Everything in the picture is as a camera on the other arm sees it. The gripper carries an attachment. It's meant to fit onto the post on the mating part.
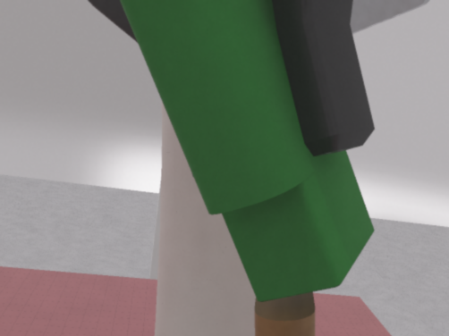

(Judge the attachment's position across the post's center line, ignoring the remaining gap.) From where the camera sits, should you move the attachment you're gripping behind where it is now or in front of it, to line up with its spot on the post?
In front

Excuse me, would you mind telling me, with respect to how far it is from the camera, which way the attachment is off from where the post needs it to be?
Too far from the camera

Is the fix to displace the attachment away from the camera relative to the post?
No

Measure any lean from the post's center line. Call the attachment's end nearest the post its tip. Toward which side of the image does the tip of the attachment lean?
Right

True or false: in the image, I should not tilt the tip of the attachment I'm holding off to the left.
False

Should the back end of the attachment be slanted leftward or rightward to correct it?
It should be slanted rightward.

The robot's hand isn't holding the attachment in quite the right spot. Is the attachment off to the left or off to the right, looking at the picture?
It's off to the right.

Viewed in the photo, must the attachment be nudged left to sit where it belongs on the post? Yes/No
Yes

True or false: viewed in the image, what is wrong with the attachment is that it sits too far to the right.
True
